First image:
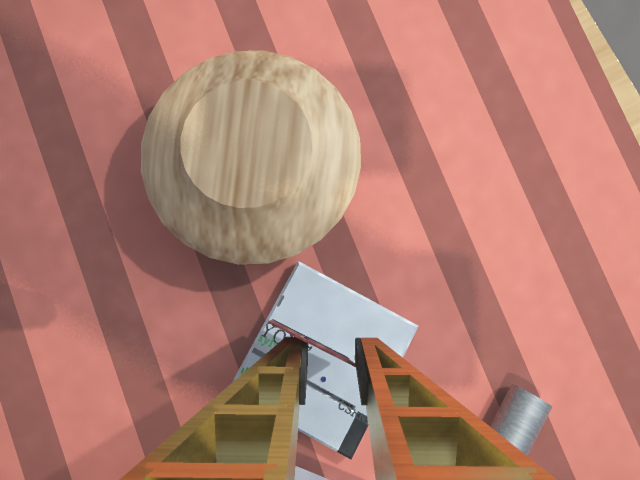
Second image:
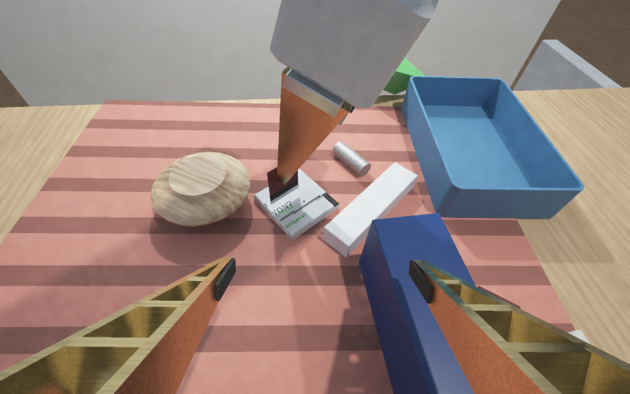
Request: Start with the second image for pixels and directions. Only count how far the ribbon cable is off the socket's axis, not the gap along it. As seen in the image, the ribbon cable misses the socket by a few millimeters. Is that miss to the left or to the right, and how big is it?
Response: To the left, 18 mm
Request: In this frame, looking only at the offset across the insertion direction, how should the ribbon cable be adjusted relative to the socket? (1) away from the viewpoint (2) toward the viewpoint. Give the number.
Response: 2
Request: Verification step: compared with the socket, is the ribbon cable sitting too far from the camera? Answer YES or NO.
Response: YES
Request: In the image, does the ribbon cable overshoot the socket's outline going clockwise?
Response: No.
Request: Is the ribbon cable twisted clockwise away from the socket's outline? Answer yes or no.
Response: No
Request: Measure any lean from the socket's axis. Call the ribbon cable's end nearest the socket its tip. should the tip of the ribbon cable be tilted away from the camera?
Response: yes
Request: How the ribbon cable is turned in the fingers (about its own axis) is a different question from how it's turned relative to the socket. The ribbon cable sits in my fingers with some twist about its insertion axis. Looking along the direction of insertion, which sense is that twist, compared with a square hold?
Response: Clockwise
